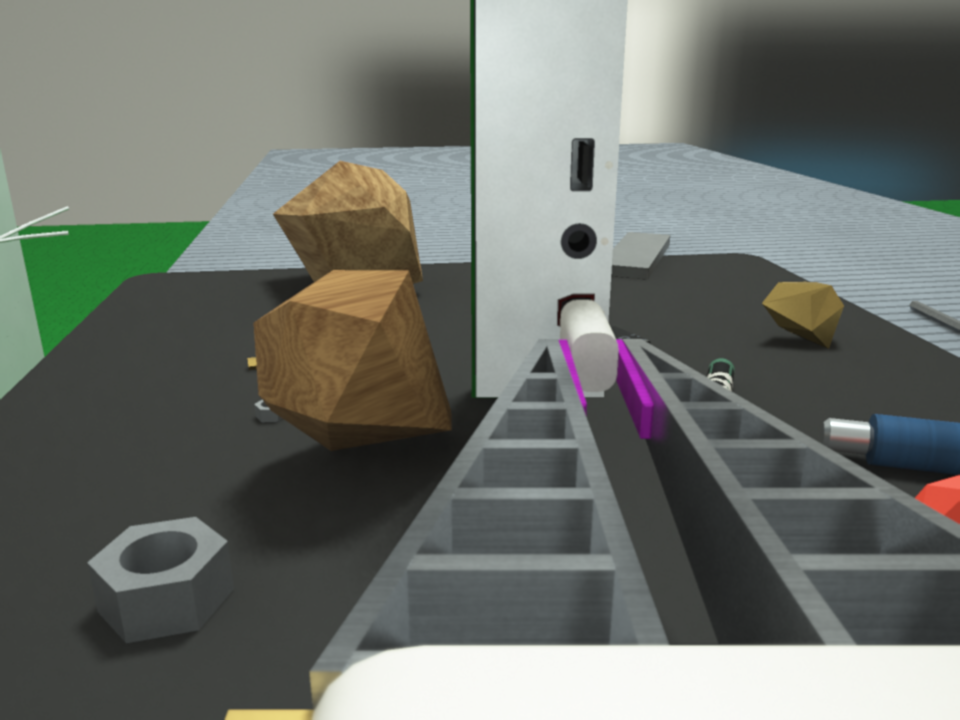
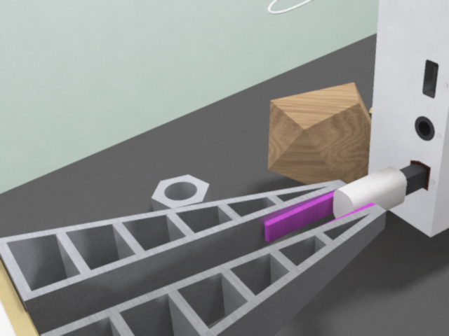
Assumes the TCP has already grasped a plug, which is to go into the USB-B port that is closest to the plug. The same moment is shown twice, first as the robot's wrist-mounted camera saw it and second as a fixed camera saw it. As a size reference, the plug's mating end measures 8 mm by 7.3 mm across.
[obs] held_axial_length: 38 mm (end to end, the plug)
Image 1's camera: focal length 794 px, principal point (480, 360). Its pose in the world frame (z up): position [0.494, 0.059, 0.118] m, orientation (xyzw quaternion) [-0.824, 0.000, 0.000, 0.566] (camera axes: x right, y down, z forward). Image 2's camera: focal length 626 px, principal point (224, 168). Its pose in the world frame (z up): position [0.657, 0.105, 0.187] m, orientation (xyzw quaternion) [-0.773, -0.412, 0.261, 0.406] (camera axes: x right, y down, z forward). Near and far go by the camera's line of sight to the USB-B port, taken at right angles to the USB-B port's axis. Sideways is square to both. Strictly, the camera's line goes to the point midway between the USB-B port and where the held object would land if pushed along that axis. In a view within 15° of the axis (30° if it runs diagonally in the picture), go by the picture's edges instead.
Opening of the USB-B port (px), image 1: (575, 312)
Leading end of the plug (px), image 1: (575, 312)
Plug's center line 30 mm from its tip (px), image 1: (590, 351)
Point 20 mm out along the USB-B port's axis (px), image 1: (584, 336)
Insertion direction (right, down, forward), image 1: [0.00, -0.36, 0.93]
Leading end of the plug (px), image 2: (419, 173)
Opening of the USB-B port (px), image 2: (419, 173)
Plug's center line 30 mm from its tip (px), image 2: (359, 201)
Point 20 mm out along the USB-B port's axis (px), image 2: (380, 191)
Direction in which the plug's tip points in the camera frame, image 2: [0.85, -0.33, 0.41]
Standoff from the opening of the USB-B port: 0 mm
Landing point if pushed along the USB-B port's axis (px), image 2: (419, 173)
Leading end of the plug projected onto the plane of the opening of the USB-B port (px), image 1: (575, 312)
